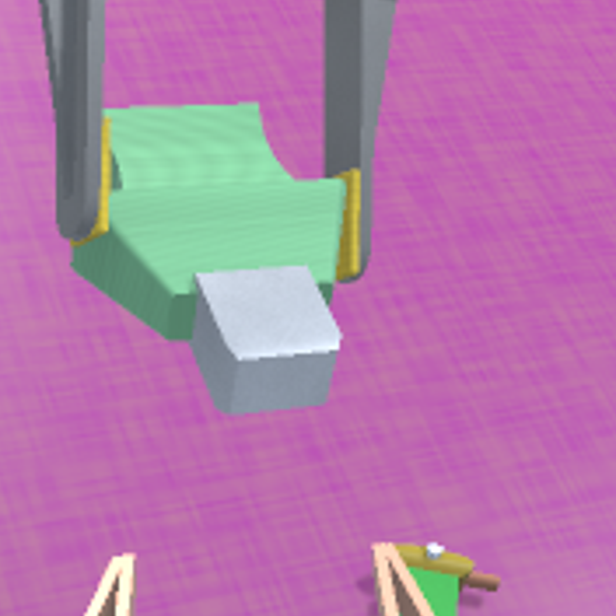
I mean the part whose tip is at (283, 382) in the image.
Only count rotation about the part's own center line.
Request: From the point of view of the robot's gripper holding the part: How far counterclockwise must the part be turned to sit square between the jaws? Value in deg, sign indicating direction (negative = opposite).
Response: 15.9

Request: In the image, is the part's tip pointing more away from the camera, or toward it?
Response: Toward

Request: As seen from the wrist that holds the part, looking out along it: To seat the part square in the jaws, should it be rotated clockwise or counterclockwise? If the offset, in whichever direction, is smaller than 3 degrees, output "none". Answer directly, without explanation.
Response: Counterclockwise

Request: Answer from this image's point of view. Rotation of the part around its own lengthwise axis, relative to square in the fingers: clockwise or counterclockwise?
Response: Counterclockwise

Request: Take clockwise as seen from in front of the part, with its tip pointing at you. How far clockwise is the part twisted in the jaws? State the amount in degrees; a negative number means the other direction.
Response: -15.9
